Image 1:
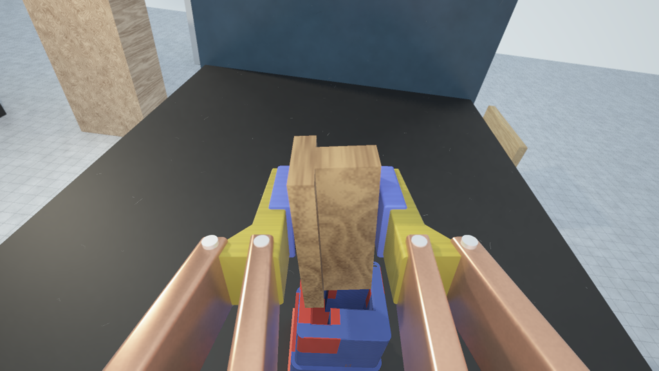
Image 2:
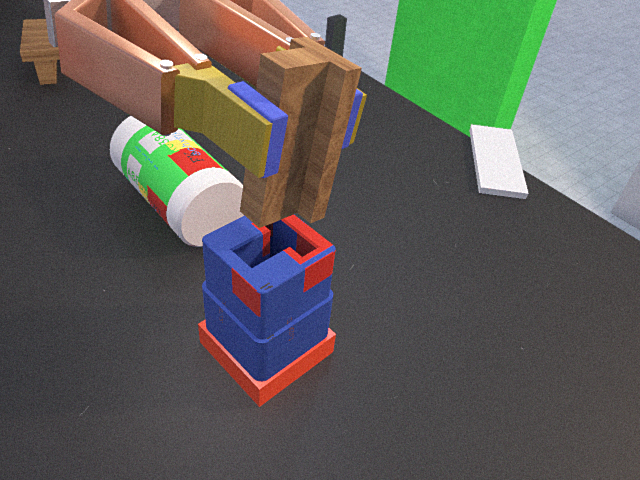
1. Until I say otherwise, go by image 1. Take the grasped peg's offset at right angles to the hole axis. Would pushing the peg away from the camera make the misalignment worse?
No
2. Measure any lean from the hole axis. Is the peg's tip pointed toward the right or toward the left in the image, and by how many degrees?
Toward the right, 8.1°
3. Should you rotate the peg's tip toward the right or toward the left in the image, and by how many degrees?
Toward the left, 8.1°
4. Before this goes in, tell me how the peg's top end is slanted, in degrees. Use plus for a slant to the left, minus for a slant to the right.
+8.1°
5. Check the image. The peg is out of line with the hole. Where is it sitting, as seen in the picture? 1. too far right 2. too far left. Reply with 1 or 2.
2
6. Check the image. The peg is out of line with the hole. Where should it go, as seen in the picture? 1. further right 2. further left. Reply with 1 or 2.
1
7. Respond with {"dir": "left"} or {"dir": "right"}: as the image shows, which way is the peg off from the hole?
{"dir": "left"}
